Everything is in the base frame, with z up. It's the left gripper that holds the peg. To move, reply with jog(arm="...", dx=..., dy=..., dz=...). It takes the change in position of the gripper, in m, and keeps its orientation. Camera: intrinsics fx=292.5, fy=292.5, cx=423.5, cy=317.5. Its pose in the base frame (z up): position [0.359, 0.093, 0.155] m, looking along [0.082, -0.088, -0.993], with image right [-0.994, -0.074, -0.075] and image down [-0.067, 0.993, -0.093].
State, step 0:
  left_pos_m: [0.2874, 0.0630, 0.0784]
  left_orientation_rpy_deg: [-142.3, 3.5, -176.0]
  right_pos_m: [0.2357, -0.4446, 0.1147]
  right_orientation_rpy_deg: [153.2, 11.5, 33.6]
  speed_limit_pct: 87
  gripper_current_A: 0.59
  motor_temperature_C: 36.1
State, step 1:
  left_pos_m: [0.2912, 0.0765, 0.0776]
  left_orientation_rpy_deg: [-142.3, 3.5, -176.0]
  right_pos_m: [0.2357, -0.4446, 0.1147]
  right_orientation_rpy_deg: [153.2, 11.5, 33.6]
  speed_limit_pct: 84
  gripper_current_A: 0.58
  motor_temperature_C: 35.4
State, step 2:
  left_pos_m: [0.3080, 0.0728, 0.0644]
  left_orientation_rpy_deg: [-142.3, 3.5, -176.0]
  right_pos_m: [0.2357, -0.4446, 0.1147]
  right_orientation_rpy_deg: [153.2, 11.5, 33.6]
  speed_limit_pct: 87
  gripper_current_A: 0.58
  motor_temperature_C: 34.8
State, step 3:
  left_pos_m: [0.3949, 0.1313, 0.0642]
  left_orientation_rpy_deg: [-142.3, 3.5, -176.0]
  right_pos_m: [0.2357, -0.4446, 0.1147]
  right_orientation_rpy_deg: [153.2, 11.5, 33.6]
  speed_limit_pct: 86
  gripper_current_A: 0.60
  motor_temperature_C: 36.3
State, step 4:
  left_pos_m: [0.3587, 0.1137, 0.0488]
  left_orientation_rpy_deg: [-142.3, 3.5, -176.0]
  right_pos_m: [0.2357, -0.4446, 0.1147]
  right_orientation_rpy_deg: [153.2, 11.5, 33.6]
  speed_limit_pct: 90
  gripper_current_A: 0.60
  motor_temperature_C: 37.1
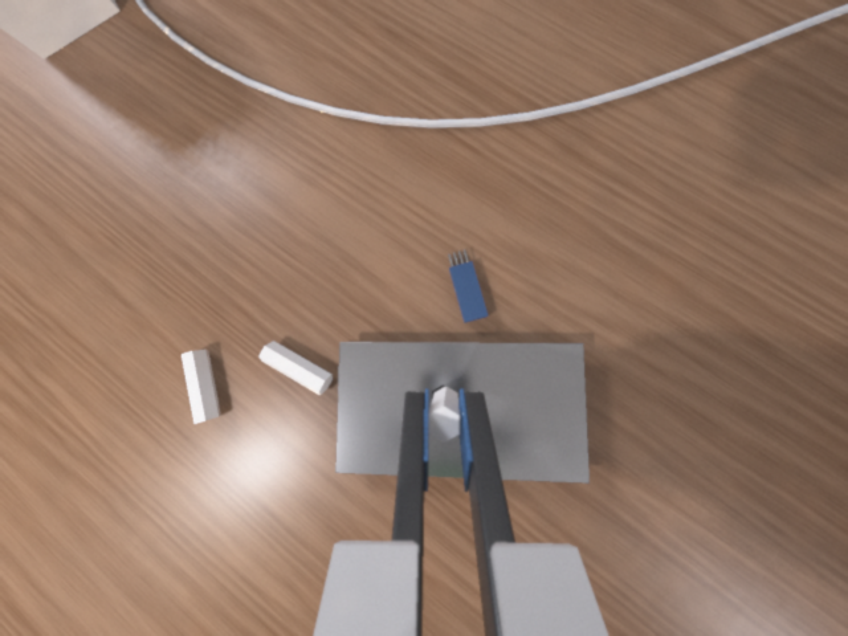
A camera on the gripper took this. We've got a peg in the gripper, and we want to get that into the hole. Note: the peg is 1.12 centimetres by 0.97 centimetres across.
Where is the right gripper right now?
[0.2357, -0.4446, 0.1147]
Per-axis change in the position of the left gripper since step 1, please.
[0.0675, 0.0372, -0.0288]
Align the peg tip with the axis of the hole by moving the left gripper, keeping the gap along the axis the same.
jog(arm="left", dx=0.0014, dy=0.0002, dz=0.0000)
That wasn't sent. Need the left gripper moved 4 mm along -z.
jog(arm="left", dx=0.0000, dy=0.0000, dz=-0.0040)
